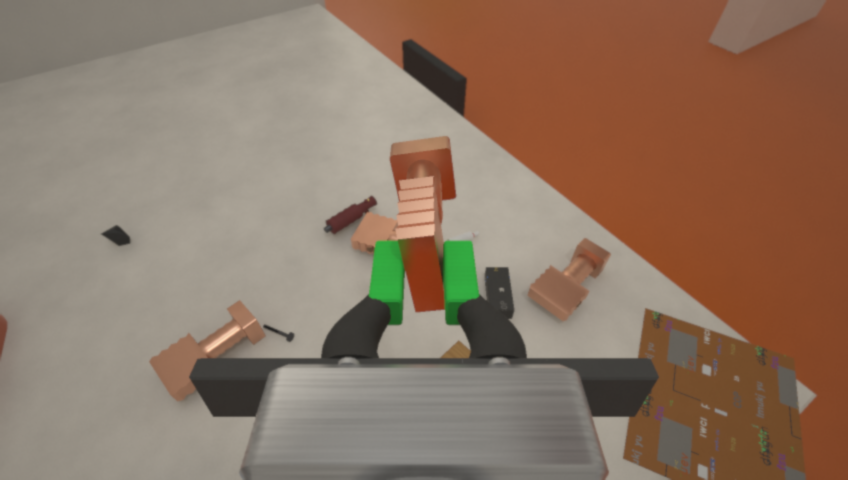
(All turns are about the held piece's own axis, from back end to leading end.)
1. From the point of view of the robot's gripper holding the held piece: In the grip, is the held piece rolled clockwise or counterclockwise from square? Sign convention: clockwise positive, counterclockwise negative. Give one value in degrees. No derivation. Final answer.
-9

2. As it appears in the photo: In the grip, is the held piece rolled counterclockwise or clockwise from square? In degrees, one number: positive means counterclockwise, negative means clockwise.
9

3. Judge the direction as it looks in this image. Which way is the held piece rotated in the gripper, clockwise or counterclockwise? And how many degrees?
9° counterclockwise

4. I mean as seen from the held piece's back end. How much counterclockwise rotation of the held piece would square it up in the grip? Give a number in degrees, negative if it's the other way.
-9

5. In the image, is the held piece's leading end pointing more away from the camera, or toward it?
away
